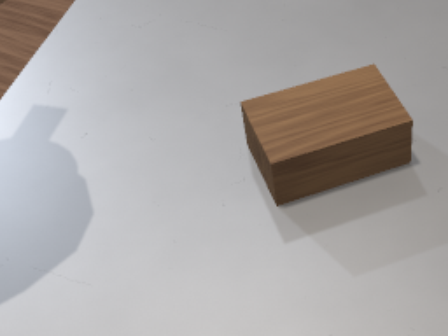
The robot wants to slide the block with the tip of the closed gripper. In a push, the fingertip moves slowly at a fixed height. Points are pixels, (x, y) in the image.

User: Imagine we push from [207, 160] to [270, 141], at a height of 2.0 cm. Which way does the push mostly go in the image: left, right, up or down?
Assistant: right

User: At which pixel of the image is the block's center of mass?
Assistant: [327, 132]

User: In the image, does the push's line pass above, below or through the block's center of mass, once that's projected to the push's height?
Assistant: Through it

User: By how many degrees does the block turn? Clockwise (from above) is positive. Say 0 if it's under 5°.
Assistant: 0
